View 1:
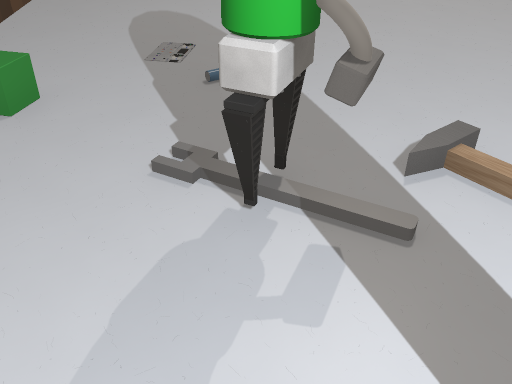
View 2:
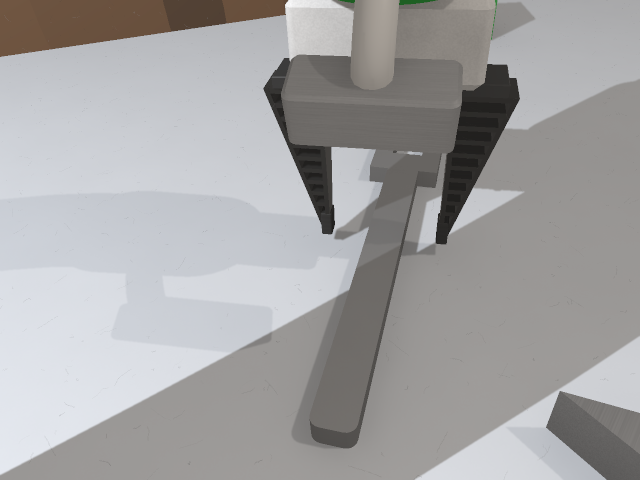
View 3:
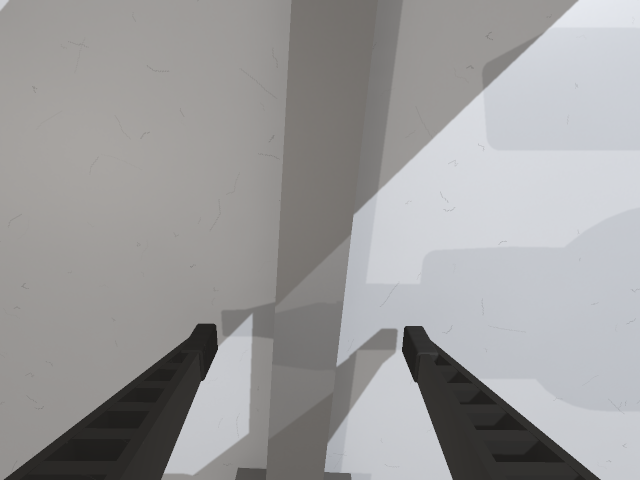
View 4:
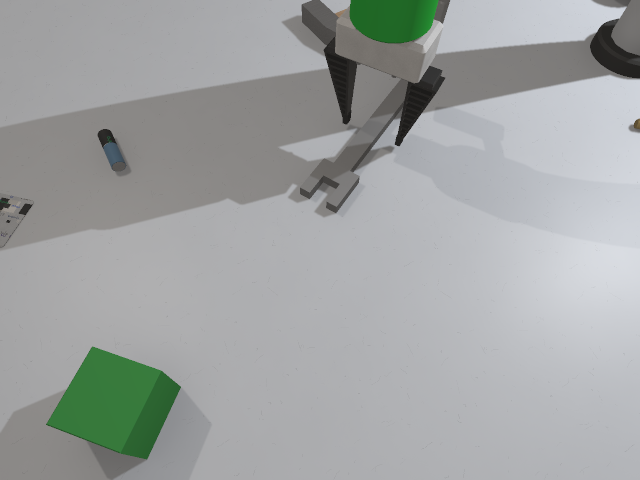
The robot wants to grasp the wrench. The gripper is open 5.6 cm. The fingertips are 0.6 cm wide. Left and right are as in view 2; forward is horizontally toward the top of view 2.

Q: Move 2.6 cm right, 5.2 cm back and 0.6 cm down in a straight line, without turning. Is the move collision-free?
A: No
